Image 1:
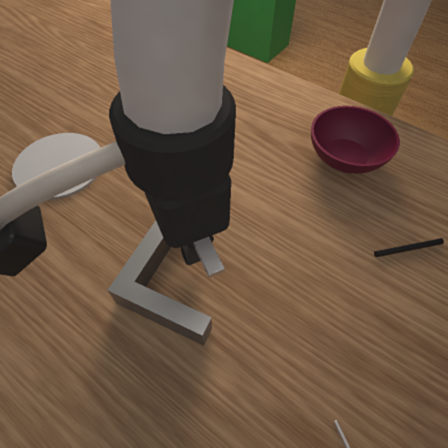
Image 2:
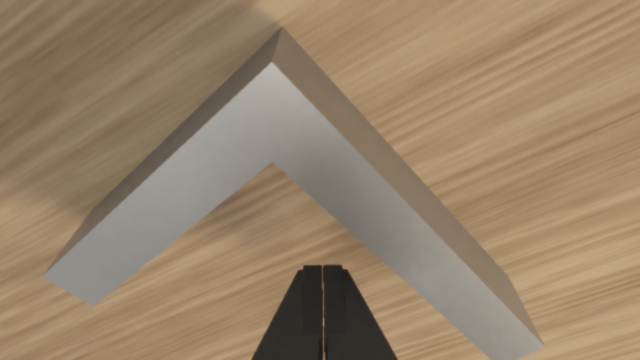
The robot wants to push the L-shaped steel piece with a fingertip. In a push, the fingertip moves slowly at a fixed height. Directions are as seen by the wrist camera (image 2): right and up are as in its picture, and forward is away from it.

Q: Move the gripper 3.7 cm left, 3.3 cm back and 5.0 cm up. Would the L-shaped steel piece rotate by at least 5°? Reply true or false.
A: true
